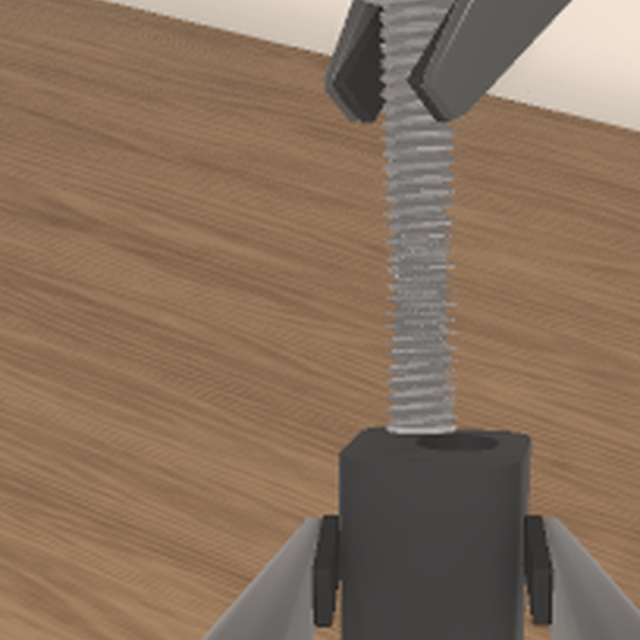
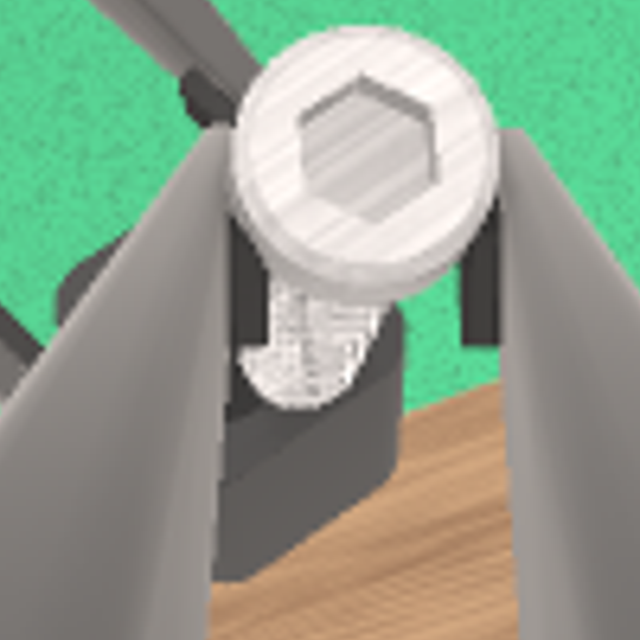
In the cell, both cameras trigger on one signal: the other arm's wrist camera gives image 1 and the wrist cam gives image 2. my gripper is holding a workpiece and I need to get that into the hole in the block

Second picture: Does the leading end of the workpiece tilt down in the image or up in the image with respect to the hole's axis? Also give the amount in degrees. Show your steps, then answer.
Leading end at (298, 349)
50 mm back along its center line: (349, 204)
If it were straight, that would be at (280, 163)
The difference has a component of 40.0 px down in the image
At about 15.35 px/mm, that's 40.0 / 15.35 = 2.6 mm
Its tail end leans asin(2.6 / 50) = 3° that way, so its leading end points up in the image
So: Up, 3°
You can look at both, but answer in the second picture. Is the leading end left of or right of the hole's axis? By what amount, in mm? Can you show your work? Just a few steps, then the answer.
Leading end at (298, 349), hole at (218, 353)
Gap along the axis ≈ 0.6 mm
Pushed straight in, it lands at (299, 351)
Its miss has a component of 81.1 px right
Scale that way ≈ 12.43 px/mm
Offset = 81.1 / 12.43 = 6.5 mm
So: Right, 6.5 mm
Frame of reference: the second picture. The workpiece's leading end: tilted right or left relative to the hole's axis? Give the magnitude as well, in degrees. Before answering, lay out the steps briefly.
Leading end at (298, 349)
50 mm back along its center line: (349, 204)
If it were straight, that would be at (280, 163)
The difference has a component of 68.7 px right
At about 16.06 px/mm, that's 68.7 / 16.06 = 4.3 mm
Its tail end leans asin(4.3 / 50) = 5° that way, so its leading end points left
So: Left, 5°
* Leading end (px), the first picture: (421, 430)
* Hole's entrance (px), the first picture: (457, 442)
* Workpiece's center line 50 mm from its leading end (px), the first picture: (417, 45)
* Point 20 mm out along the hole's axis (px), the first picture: (460, 291)
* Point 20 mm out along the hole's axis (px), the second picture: (203, 289)
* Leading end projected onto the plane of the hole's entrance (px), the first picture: (421, 435)
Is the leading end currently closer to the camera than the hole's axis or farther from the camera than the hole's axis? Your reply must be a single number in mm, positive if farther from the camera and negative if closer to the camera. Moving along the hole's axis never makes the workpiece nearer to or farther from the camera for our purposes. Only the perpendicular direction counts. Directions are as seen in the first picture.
4.4
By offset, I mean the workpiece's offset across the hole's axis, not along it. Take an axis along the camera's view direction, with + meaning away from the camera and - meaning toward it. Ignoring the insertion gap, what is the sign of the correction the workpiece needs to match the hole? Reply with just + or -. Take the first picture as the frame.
-
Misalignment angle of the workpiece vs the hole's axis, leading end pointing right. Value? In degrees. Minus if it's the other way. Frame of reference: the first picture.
1
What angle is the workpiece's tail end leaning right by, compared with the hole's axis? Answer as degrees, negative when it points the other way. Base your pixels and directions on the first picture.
-1
